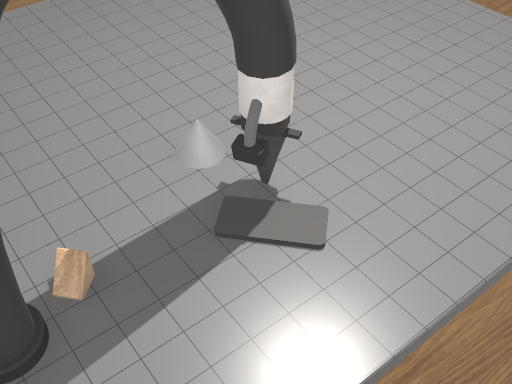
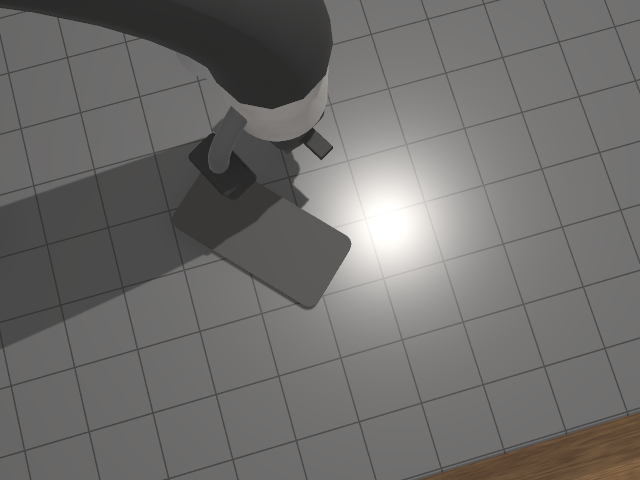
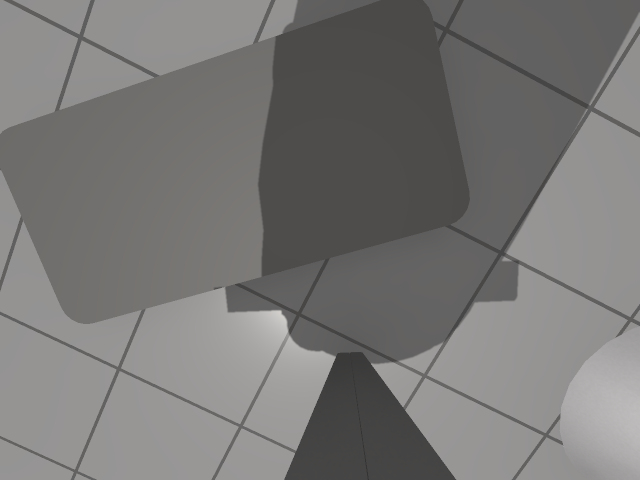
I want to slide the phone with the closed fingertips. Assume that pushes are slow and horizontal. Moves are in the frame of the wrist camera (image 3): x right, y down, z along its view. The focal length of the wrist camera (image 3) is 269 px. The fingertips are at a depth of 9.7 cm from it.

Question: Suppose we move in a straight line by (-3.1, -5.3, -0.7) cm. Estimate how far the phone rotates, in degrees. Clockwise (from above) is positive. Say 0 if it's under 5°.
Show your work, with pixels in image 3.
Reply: The push goes from (349, 357) to (258, 209).
In image 3, it goes mostly up.
The center of mass is at (233, 177).
The push's line passes through the center of mass.
Pushing up, through the center of mass, slides it with almost no turn.
Answer: 0

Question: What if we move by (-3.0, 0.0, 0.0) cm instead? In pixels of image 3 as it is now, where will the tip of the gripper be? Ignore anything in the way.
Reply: (268, 357)

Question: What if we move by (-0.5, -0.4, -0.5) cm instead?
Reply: (337, 352)

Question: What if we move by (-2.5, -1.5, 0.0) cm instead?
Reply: (281, 317)
